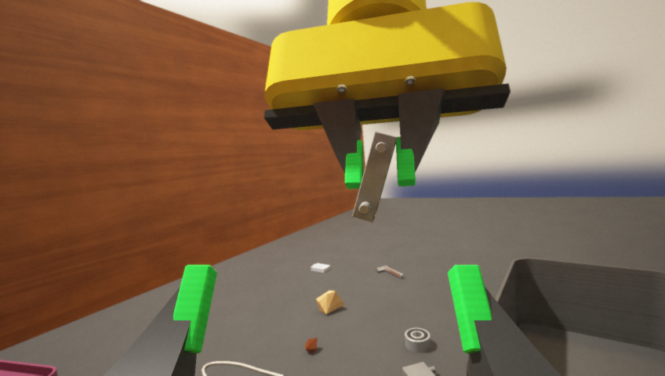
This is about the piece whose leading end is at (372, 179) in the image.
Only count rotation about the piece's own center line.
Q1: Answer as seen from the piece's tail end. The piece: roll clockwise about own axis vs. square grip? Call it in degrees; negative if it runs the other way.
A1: -19
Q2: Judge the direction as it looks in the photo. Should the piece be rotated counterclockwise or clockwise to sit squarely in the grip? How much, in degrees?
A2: Counterclockwise, 19°
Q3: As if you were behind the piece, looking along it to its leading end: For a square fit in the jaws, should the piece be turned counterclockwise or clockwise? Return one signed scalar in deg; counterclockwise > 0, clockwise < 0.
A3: -19
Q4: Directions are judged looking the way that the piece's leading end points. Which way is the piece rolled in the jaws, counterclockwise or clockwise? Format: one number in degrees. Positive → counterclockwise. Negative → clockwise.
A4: 19
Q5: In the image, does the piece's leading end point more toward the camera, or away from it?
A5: Toward
